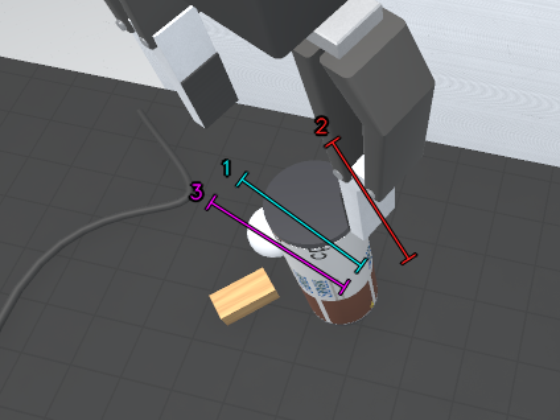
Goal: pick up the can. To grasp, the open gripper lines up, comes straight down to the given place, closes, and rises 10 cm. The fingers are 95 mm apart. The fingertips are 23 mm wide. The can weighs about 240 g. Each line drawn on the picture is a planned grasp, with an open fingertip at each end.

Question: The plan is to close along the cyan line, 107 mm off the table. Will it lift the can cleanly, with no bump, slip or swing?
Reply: Yes
